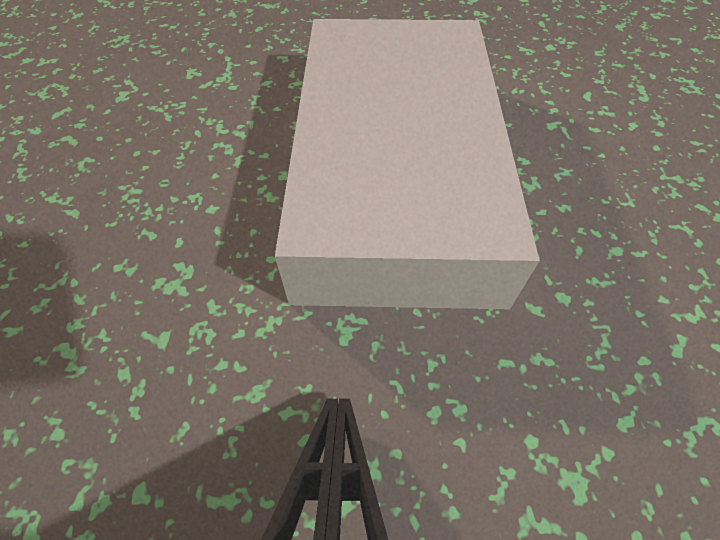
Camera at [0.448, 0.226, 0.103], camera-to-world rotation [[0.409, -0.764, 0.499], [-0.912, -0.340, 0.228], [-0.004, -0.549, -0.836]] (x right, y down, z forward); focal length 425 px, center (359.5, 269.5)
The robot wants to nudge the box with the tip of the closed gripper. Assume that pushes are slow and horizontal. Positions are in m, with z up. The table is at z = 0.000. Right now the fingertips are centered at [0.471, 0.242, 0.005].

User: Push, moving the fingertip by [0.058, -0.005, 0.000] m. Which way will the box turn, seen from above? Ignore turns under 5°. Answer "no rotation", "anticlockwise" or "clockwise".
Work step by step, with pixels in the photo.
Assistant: The push goes from [338, 408] to [440, 232].
In the photo, it goes mostly up.
The center of mass is at [397, 142]. Projected to the push's height, it's at [395, 159].
The push's line passes right of the center of mass.
Pushing up, right of the center of mass, turns it counterclockwise.
Answer: anticlockwise
